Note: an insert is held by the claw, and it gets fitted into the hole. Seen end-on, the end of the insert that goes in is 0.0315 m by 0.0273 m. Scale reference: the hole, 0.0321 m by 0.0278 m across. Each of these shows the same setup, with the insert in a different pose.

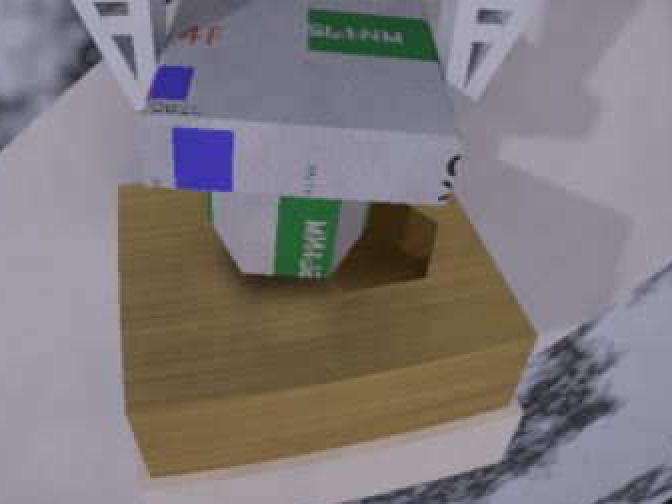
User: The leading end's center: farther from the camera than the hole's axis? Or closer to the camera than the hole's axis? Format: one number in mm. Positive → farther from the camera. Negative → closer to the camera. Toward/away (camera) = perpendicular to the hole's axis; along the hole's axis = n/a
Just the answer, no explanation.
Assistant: -1
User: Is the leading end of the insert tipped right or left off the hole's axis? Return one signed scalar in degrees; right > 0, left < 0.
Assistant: -4
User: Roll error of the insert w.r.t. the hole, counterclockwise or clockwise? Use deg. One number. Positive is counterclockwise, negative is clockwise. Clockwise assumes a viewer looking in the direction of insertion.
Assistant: -13
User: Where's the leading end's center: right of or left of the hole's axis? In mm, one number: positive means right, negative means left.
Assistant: -16
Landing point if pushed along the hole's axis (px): [286, 236]

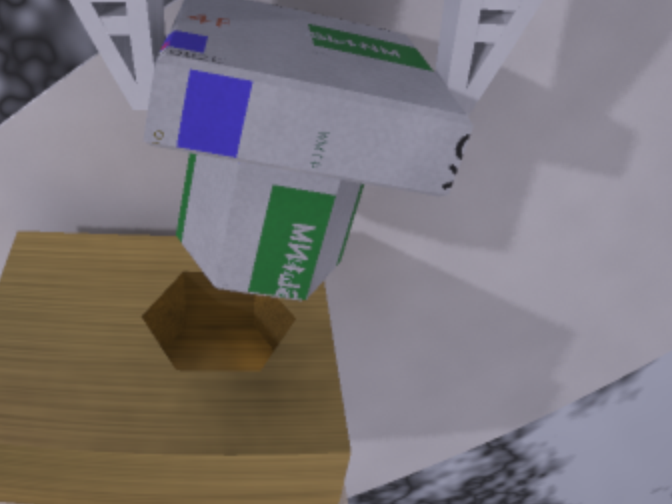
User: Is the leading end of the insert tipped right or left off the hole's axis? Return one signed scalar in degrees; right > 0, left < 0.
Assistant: -9
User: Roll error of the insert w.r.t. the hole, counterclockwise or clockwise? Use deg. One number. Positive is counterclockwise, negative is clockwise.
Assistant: -2
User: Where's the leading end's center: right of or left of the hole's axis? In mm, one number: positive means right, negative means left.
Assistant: 8
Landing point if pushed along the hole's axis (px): [255, 321]

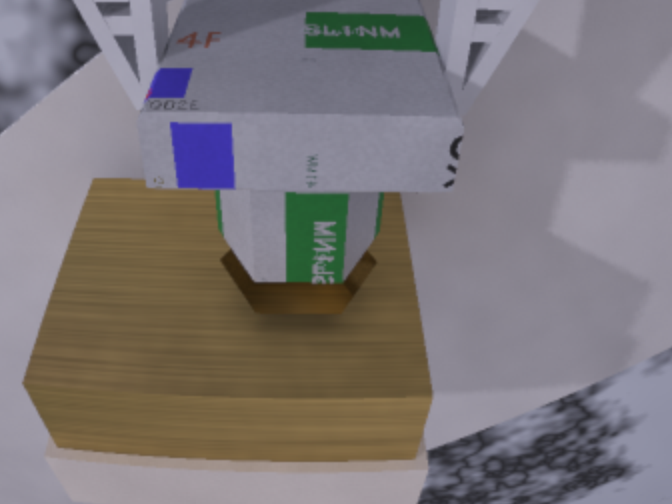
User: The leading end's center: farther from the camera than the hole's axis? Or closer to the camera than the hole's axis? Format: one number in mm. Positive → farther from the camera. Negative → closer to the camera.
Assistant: 0
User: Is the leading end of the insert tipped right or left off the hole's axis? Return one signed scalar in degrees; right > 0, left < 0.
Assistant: 0
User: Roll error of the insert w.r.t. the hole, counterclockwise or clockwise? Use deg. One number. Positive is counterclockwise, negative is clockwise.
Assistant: 0
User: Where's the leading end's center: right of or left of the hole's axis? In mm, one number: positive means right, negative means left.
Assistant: 0
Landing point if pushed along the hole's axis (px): [298, 261]

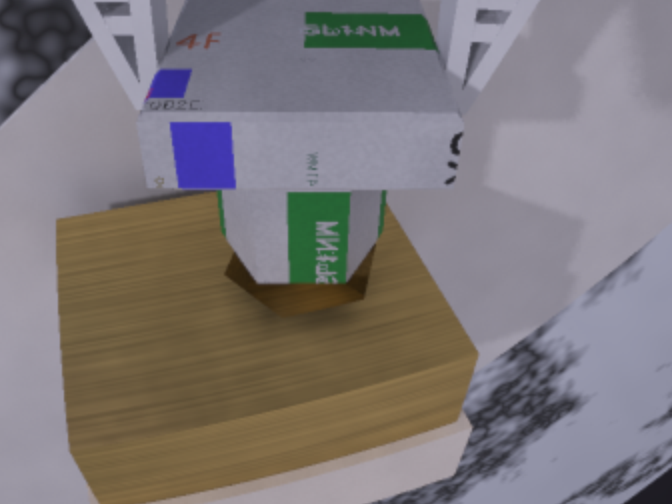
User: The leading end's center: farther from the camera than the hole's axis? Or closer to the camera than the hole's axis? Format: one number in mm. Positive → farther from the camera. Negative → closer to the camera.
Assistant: 0
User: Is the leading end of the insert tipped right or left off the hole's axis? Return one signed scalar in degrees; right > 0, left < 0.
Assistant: 1
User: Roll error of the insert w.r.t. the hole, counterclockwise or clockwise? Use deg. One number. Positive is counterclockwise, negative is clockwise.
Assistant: -17
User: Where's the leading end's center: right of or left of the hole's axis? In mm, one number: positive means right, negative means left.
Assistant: 0
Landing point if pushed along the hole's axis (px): [301, 258]

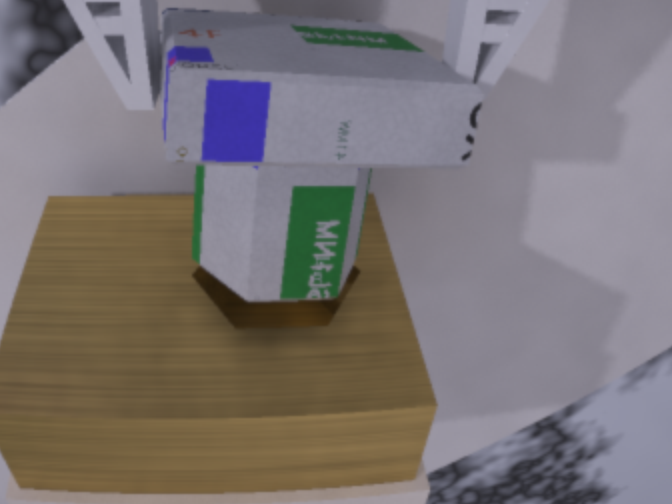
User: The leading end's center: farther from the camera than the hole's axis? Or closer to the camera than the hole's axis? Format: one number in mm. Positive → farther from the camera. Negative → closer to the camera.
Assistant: 0
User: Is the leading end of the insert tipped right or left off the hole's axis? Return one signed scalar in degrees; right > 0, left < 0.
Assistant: -4
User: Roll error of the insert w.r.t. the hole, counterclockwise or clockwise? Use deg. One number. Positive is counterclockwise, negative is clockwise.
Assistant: 7
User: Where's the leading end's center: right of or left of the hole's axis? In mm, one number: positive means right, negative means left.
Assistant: 0
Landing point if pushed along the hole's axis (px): [275, 273]

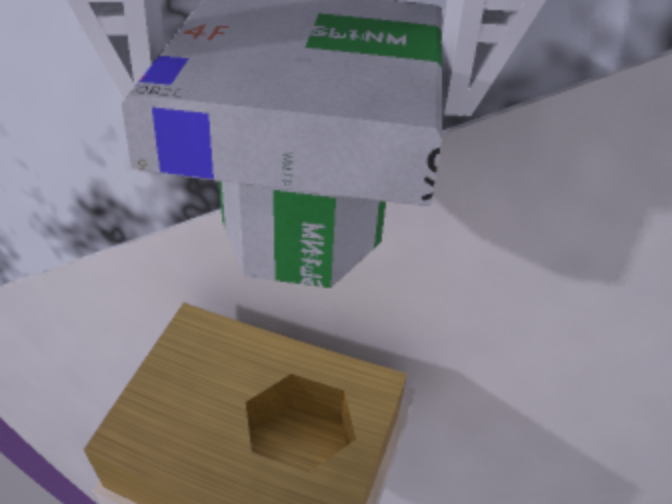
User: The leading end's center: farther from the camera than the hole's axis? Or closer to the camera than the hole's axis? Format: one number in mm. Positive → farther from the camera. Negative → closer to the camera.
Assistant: 0
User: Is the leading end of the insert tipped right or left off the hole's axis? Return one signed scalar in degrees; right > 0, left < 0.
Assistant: 0
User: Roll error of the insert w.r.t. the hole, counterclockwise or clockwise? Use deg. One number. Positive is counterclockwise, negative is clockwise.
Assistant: 12
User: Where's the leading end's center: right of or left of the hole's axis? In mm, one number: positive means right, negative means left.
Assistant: 0
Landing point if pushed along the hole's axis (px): [299, 421]

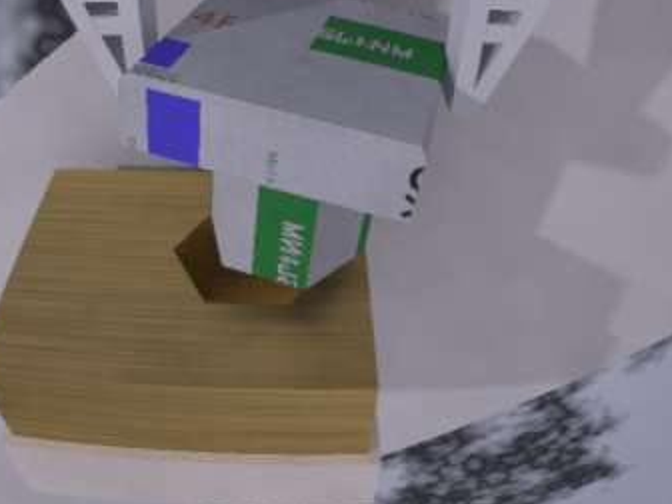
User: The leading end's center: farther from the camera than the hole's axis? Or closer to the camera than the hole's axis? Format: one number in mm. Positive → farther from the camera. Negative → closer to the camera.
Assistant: -1
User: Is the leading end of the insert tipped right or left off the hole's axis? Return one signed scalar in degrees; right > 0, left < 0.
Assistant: -5
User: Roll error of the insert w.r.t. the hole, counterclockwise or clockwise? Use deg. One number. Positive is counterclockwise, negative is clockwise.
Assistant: -16
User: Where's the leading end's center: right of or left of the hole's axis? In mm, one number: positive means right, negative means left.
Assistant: 7
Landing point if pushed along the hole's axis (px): [285, 253]

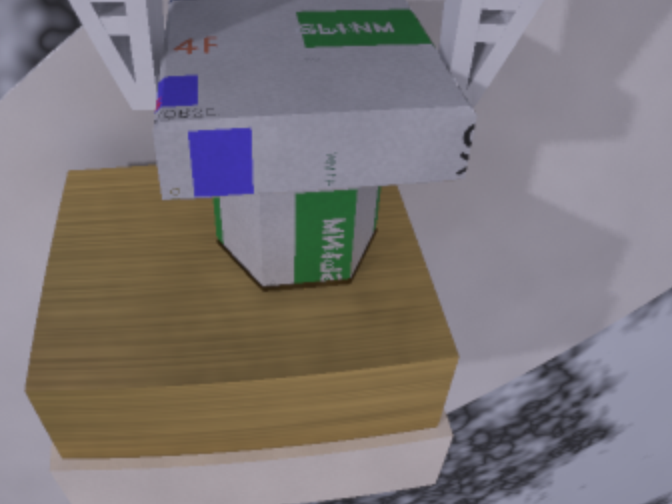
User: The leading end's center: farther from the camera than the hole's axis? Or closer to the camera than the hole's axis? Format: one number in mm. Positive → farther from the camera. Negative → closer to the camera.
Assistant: 0
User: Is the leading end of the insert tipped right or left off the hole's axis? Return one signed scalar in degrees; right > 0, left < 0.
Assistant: 0
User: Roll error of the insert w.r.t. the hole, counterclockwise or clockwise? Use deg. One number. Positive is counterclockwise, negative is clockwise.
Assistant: 0
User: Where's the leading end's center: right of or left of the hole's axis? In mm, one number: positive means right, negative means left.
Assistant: 0
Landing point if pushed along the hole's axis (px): [297, 235]
